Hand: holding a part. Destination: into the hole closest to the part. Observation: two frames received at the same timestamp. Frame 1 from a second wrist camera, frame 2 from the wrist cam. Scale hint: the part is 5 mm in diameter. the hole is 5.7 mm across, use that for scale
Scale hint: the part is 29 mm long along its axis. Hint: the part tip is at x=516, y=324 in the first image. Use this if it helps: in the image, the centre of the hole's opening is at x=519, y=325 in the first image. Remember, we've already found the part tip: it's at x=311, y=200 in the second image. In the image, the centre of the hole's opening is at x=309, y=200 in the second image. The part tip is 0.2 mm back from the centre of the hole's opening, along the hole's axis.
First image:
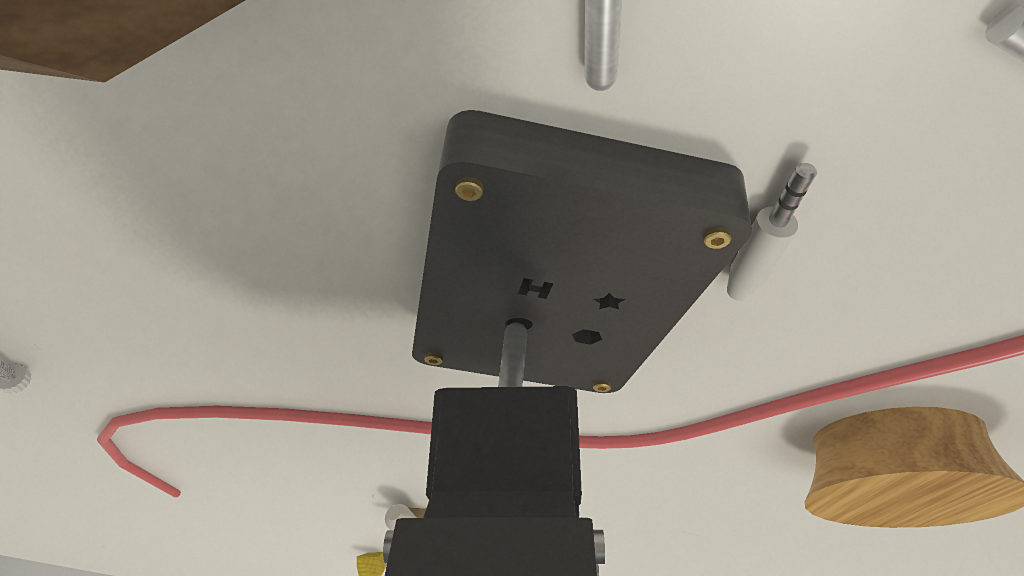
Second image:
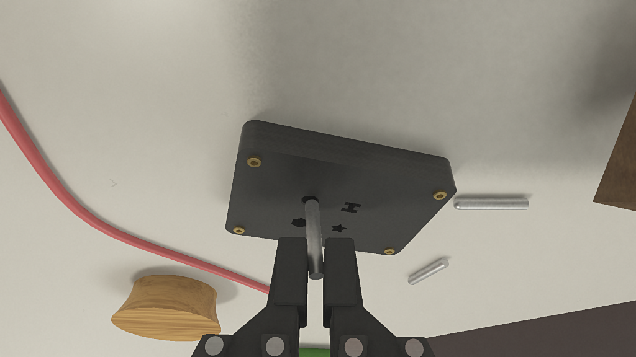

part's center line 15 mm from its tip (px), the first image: x=510, y=384
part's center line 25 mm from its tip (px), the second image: x=315, y=265
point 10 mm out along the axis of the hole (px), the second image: x=309, y=225
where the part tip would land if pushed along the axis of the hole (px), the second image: x=311, y=200
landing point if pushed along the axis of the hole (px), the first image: x=517, y=323
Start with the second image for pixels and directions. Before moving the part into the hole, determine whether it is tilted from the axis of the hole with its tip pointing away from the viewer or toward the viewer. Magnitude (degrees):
away, 0.4 degrees
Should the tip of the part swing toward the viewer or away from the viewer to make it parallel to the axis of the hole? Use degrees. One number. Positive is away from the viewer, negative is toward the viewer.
-0.4
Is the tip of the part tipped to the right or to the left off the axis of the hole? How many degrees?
left, 4.3 degrees
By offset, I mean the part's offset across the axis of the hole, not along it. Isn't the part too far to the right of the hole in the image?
Yes
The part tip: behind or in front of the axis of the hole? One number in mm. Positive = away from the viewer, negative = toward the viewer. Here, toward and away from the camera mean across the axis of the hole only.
-0.6
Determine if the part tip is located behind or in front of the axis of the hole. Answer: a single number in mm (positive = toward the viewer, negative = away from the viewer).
0.6
